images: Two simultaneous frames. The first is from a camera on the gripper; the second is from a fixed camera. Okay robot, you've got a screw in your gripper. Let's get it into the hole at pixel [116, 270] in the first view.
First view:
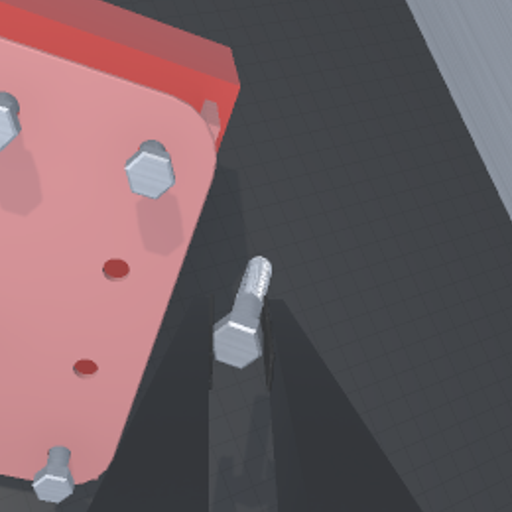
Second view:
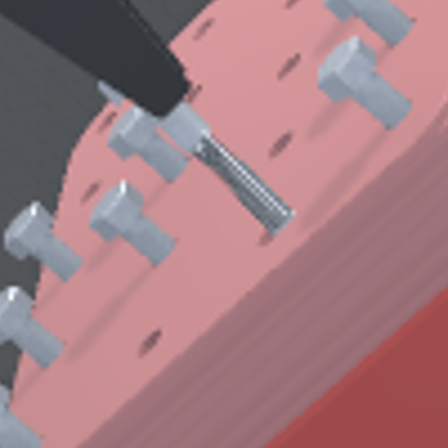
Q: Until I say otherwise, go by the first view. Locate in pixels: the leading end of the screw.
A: (259, 267)

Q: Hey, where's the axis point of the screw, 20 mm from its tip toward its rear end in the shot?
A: (247, 308)

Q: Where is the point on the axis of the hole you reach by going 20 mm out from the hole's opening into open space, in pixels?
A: (109, 313)

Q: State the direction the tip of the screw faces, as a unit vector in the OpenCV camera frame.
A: [0.14, -0.48, 0.87]

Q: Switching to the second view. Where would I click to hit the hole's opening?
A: (271, 232)

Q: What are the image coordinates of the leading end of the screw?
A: (284, 224)

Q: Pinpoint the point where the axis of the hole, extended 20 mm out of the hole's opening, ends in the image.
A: (181, 154)

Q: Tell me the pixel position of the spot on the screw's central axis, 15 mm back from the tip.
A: (214, 155)

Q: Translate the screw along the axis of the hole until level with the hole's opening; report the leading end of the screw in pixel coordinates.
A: (329, 263)

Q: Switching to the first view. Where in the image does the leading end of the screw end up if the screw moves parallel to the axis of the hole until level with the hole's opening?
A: (256, 249)

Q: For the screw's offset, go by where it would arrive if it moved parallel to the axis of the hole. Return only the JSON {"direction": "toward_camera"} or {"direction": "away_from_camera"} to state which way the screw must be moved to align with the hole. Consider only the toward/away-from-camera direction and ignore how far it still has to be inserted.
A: {"direction": "away_from_camera"}

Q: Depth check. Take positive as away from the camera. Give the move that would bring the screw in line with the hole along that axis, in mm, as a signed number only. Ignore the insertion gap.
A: +5.2

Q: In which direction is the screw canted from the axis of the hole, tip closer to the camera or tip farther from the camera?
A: Farther

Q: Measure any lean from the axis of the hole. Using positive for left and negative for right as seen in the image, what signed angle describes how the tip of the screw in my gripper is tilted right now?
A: -13°
